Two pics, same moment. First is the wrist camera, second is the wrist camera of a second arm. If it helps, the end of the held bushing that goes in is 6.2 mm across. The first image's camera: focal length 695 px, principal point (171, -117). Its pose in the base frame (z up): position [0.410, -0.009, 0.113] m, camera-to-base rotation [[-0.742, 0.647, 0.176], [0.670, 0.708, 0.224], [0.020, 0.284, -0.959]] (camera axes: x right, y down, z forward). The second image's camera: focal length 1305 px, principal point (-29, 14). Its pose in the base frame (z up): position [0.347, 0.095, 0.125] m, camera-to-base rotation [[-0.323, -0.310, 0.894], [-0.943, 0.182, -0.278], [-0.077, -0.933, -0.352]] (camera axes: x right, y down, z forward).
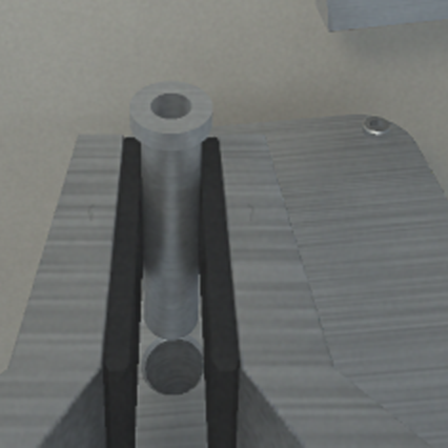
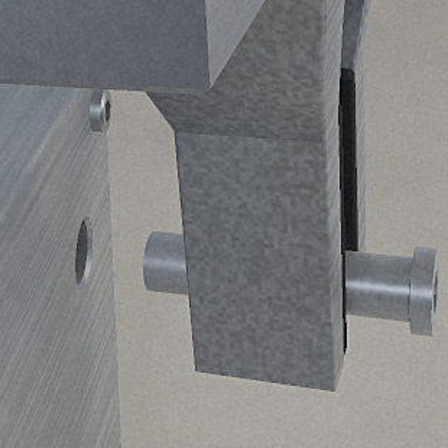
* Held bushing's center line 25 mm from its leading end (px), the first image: (171, 132)
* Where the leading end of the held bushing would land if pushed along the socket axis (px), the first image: (176, 363)
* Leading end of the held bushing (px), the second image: (151, 260)
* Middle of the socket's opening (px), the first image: (174, 363)
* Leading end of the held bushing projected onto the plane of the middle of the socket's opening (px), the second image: (83, 253)
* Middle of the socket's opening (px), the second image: (84, 252)
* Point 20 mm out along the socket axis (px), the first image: (158, 223)
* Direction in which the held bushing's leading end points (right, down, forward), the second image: [-0.91, -0.03, 0.41]

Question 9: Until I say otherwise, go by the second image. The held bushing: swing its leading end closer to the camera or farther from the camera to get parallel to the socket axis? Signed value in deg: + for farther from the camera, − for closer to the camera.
-6

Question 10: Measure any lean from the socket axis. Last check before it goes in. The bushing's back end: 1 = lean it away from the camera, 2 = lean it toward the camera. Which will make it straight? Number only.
1
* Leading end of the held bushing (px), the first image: (171, 314)
